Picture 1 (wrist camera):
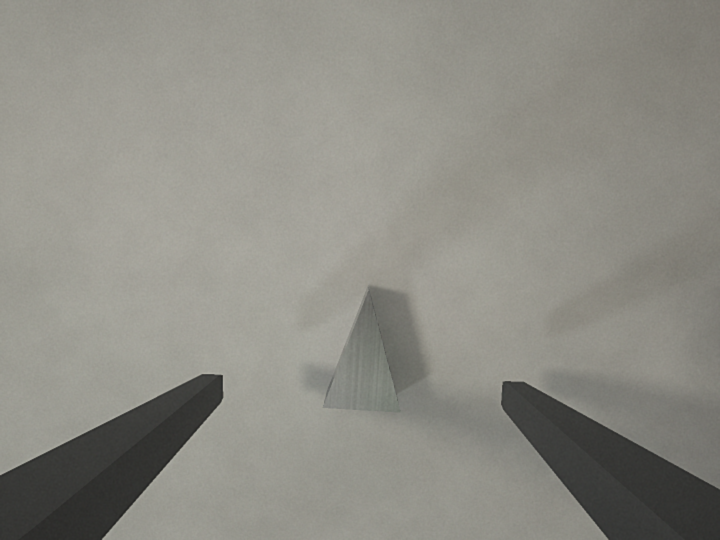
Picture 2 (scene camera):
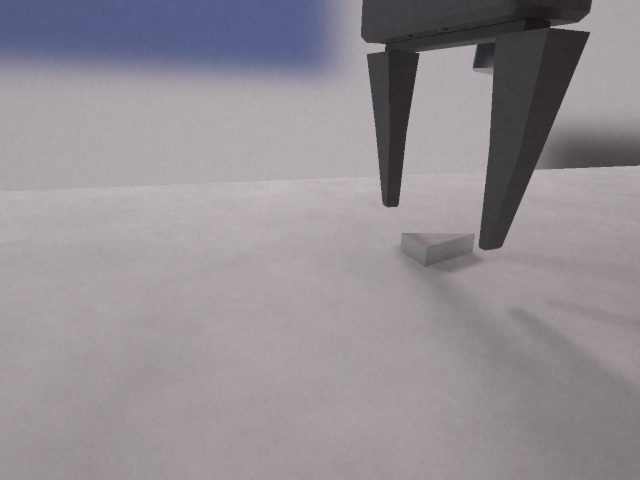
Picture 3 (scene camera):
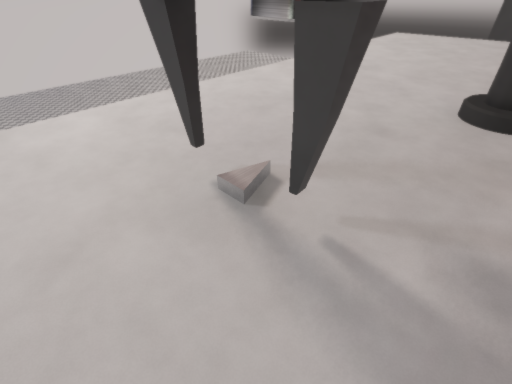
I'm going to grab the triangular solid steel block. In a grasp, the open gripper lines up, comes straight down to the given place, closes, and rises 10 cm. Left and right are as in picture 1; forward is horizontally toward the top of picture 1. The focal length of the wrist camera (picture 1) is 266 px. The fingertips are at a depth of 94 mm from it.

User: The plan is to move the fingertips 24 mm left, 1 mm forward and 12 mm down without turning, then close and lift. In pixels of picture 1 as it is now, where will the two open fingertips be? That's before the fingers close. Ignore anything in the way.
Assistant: (179, 368) and (425, 374)

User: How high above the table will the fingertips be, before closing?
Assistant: 10 mm

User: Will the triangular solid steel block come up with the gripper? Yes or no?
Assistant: Yes
